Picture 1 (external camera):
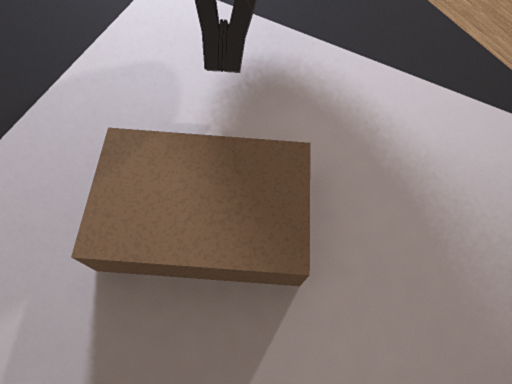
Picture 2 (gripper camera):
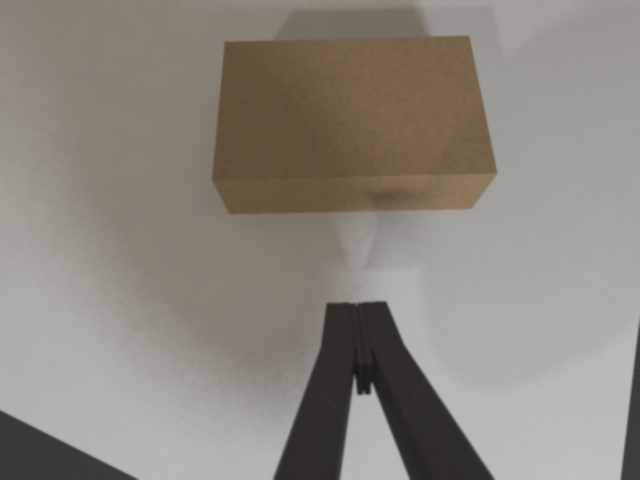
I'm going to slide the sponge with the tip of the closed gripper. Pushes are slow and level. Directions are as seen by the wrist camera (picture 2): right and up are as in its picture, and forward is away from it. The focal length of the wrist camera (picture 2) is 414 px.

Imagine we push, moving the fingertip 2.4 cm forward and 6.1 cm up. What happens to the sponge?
It slides along with almost no turn.

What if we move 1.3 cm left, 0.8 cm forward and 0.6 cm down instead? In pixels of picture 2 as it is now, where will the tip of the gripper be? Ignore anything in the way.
(313, 331)

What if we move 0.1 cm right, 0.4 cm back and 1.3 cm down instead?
(361, 364)

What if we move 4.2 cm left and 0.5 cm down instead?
(220, 334)

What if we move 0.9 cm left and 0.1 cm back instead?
(327, 317)
